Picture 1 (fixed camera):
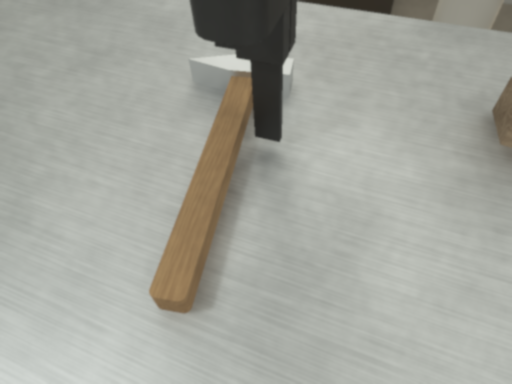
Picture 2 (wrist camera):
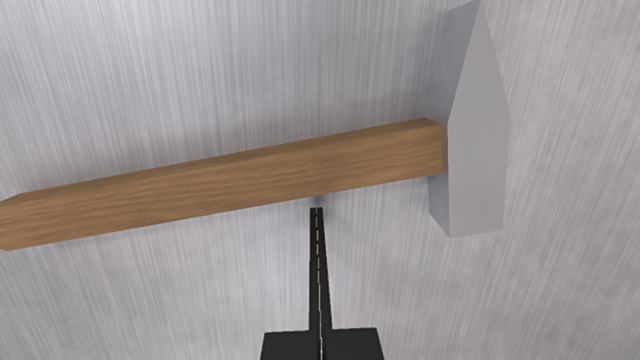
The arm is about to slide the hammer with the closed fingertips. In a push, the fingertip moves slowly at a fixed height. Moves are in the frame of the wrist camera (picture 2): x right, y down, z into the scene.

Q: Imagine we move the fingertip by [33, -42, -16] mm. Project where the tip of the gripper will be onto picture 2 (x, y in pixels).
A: [385, 142]

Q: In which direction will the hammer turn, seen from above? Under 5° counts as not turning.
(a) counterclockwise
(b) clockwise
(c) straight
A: b

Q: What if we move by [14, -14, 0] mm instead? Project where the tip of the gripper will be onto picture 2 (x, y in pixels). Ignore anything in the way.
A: [343, 199]
